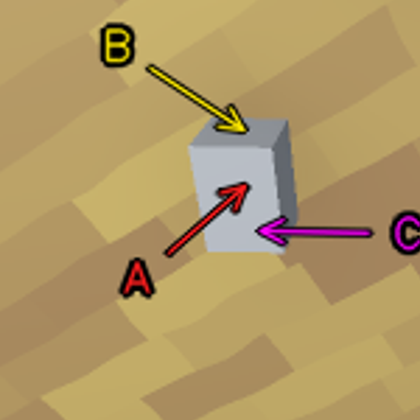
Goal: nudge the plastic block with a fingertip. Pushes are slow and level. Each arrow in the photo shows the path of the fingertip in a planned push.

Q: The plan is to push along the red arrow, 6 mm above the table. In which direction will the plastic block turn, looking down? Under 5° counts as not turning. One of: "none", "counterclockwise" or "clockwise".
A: counterclockwise
